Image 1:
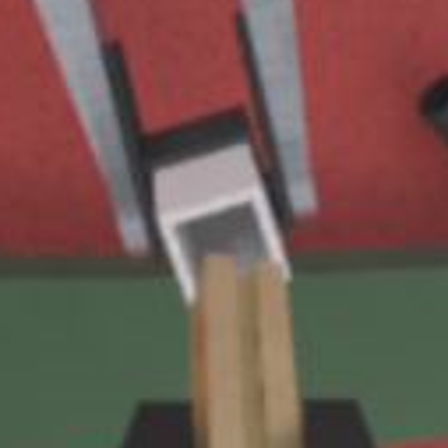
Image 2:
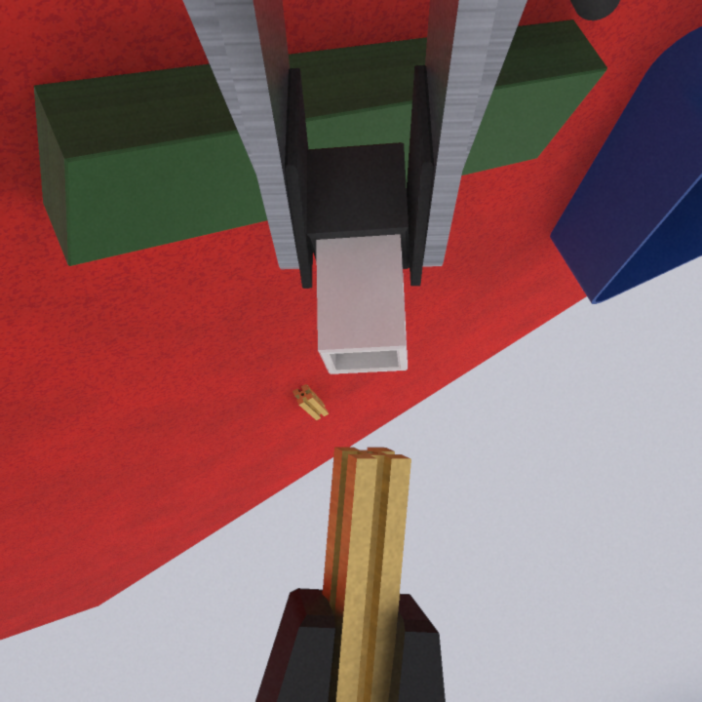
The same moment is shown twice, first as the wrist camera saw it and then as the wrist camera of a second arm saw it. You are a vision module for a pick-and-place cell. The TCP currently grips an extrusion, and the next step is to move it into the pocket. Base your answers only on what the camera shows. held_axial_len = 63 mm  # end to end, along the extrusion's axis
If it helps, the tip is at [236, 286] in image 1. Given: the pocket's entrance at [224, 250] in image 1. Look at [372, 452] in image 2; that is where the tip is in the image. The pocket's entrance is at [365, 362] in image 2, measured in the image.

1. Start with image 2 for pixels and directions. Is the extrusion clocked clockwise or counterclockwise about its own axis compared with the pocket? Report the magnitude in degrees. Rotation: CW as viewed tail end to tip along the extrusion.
clockwise, 29°

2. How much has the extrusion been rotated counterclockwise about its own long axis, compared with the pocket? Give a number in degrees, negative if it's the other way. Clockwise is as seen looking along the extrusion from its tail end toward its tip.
-29

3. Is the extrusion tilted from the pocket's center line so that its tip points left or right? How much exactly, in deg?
right, 7°

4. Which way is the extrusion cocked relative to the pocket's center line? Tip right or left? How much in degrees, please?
right, 7°

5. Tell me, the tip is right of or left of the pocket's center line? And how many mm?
right, 0.7 mm

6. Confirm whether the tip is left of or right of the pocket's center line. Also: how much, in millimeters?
right, 0.7 mm

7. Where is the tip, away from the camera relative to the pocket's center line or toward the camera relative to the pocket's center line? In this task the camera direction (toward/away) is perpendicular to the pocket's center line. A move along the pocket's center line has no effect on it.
toward

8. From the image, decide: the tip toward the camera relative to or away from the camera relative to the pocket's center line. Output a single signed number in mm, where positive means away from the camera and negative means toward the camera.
-1.4

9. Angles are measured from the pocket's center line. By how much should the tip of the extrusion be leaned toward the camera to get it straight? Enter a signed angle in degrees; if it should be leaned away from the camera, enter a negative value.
-19°

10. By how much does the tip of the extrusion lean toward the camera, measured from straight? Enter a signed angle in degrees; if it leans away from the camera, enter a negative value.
19°

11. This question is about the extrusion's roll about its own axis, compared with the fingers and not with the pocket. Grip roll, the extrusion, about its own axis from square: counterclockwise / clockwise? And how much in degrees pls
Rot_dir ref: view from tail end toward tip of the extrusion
clockwise, 13°

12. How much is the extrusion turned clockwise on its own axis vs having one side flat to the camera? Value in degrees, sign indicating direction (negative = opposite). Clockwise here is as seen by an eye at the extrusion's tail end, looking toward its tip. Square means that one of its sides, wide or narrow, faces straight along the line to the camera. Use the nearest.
25
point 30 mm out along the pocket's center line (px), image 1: [242, 342]
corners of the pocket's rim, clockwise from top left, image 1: [171, 225], [252, 200], [276, 273], [197, 298]
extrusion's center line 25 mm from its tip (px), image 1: [243, 435]
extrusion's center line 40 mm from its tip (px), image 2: [352, 680]
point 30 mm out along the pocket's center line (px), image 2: [370, 533]
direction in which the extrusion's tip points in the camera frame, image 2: [0.08, -1.00, -0.05]
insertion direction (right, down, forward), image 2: [-0.03, -0.96, 0.29]
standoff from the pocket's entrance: 16.6 mm
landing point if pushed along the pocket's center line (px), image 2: [368, 359]
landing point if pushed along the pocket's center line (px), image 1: [227, 239]

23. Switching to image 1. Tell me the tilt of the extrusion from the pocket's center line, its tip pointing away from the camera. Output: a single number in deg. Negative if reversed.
-20

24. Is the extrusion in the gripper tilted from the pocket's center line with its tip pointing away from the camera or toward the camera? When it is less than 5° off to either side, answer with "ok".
toward

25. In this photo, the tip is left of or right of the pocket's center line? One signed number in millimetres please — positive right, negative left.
0.6

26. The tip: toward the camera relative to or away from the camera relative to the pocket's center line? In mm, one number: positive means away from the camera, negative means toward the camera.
-1.4

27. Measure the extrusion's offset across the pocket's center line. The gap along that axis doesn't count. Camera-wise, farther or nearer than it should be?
Nearer
